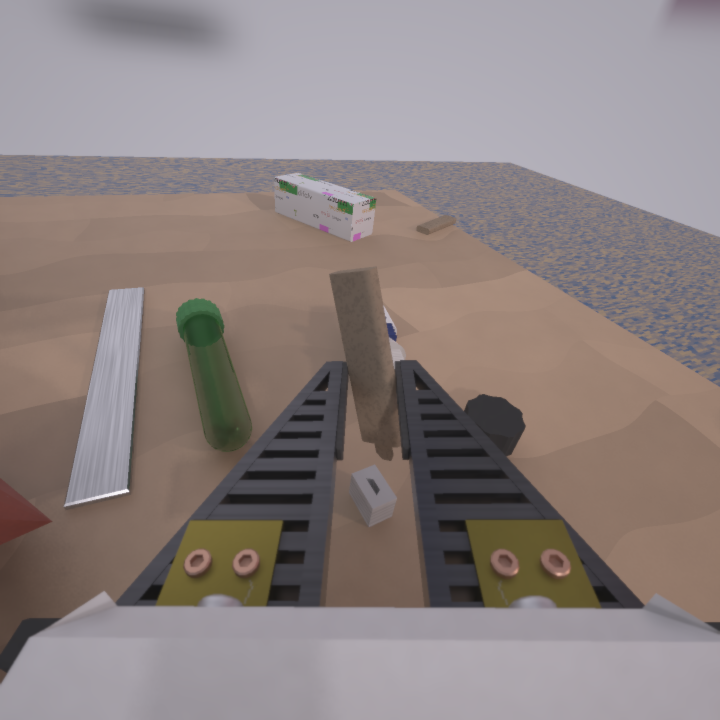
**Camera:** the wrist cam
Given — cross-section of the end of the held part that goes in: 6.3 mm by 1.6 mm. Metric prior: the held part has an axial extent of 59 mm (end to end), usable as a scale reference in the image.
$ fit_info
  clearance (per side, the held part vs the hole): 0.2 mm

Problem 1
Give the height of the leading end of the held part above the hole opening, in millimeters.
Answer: 12 mm
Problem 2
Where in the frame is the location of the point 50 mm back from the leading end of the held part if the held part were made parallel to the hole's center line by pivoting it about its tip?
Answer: (418, 324)
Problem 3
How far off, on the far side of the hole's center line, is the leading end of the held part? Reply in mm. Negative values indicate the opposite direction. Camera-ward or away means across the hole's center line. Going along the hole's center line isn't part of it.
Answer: 2
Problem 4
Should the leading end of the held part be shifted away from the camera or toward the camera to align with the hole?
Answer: toward
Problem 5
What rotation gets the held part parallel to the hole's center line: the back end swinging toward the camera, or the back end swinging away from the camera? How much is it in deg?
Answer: toward, 15°
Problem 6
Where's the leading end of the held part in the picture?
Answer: (387, 459)
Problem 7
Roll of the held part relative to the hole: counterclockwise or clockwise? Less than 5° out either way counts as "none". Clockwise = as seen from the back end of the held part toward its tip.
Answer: counterclockwise
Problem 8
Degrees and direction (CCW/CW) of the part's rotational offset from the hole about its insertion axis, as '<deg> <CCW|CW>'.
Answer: 29 CCW
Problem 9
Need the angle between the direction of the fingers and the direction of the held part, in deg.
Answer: 106°
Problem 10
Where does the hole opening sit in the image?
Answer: (373, 485)
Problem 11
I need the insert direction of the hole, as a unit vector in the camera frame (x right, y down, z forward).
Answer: [-0.10, 0.78, 0.61]
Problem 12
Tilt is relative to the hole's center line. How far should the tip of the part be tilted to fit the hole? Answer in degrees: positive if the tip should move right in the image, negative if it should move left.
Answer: -20°
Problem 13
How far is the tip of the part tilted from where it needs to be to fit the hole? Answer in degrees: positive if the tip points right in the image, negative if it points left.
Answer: +20°
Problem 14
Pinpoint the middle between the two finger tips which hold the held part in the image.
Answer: (371, 366)
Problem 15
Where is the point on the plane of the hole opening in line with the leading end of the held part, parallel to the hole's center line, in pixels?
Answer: (382, 482)
